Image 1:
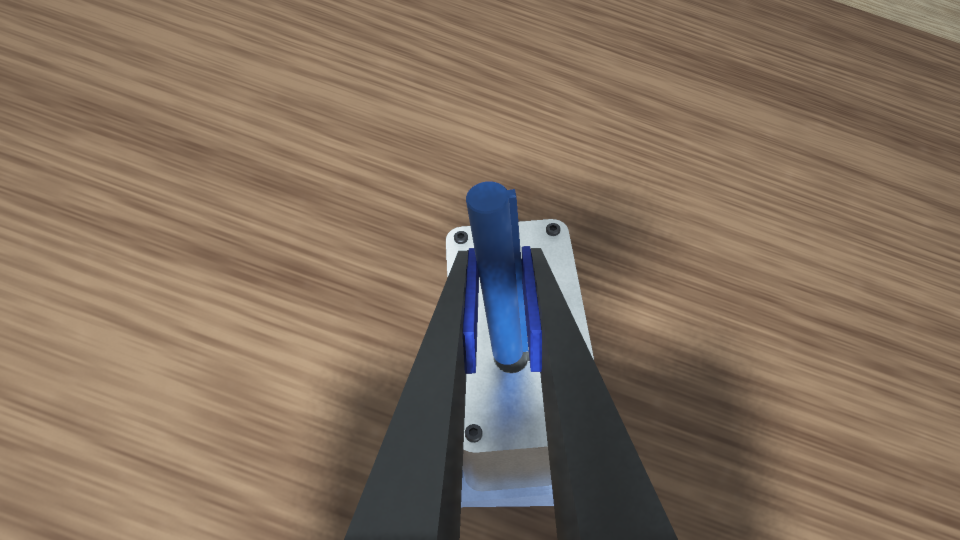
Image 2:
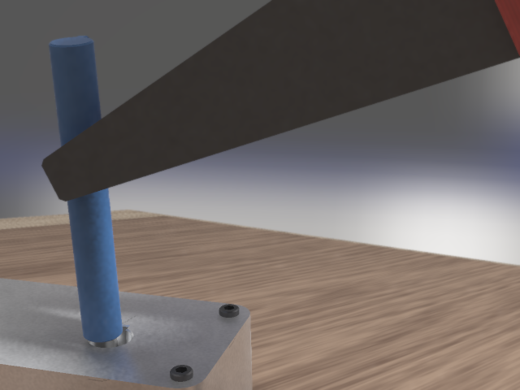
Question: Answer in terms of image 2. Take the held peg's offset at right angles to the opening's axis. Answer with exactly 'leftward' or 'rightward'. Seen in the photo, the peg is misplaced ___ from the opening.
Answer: leftward

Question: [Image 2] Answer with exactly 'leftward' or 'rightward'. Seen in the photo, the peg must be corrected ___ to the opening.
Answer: rightward

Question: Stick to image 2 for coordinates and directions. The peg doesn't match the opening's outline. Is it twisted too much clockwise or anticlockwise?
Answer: anticlockwise

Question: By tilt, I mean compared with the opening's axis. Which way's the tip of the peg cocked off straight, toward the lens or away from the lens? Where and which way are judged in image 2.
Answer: Away

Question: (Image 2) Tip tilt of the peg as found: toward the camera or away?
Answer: As found, the tip is tilted 2° away from the camera.
